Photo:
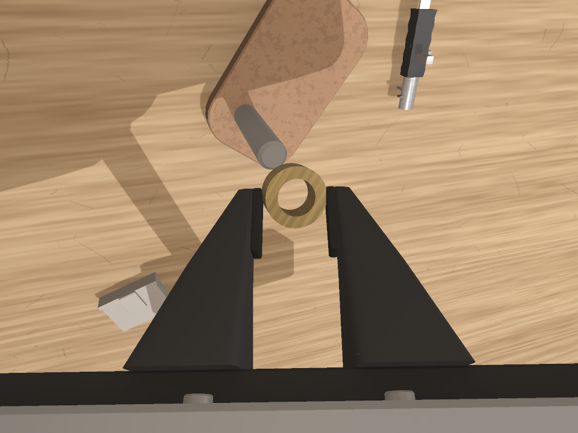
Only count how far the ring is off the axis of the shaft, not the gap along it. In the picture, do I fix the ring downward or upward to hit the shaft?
Fix it upward in the picture.

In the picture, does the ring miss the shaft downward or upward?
It misses downward in the picture.

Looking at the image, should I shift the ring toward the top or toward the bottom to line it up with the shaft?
Shift it toward the top of the image.

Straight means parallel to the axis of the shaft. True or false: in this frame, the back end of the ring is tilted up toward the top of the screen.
True

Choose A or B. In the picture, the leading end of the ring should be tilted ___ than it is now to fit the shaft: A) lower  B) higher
B

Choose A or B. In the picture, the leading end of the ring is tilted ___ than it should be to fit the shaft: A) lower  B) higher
A

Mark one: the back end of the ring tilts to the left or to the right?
left

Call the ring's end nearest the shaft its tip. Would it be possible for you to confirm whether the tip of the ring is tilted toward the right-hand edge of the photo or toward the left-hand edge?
It is tilted toward the right-hand edge.
